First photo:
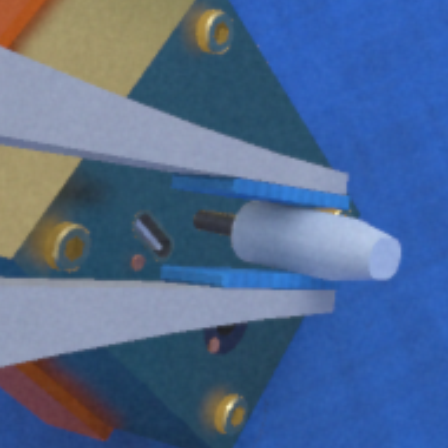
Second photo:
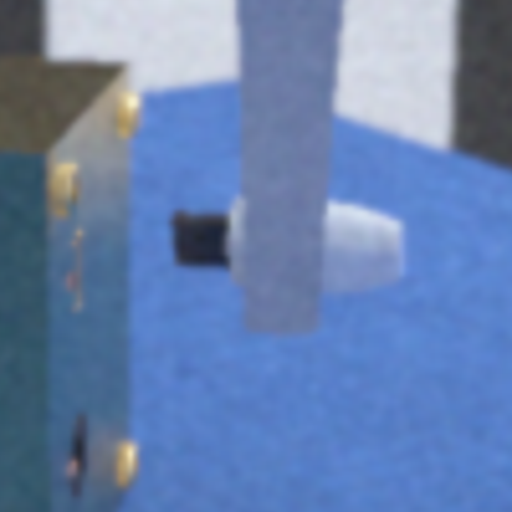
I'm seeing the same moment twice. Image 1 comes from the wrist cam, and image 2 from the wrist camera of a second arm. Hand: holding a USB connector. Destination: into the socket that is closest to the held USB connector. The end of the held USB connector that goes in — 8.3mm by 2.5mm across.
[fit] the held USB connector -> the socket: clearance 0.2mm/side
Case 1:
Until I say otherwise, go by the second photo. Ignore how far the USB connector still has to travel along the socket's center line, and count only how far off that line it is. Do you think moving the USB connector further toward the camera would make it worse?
No

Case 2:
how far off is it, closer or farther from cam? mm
farther, 0.9 mm

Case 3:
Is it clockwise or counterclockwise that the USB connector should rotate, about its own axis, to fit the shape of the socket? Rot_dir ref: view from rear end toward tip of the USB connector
clockwise

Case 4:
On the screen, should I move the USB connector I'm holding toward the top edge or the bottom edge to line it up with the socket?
bottom

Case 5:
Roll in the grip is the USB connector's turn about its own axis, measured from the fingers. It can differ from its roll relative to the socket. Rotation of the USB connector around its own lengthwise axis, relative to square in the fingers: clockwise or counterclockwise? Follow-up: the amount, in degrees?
0 degrees
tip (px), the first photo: (213, 220)
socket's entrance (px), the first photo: (153, 236)
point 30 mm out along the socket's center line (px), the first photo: (343, 279)
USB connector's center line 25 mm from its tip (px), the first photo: (378, 257)
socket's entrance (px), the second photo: (78, 271)
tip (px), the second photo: (173, 238)
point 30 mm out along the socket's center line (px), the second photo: (339, 288)
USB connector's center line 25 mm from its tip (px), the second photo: (392, 252)
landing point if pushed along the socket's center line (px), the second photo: (82, 233)
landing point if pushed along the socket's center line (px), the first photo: (147, 206)
